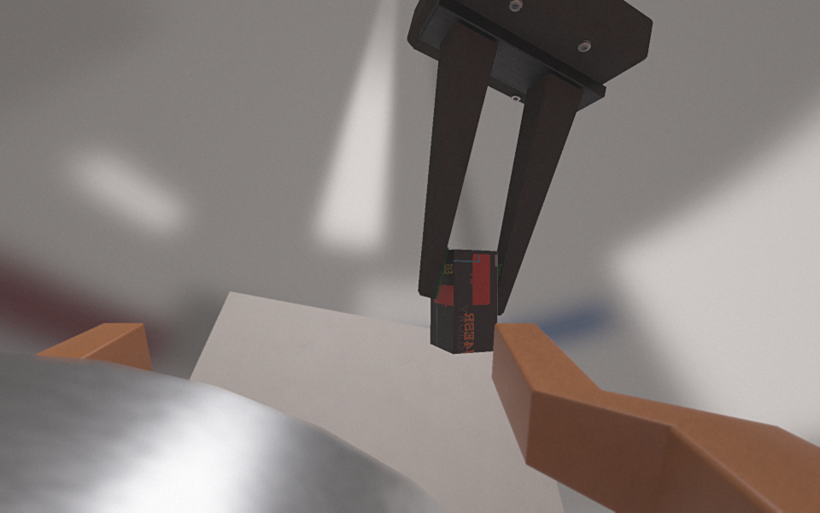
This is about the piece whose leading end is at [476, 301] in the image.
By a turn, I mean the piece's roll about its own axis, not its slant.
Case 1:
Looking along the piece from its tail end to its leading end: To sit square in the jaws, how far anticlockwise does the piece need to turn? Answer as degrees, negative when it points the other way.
14
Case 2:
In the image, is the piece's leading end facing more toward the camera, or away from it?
toward
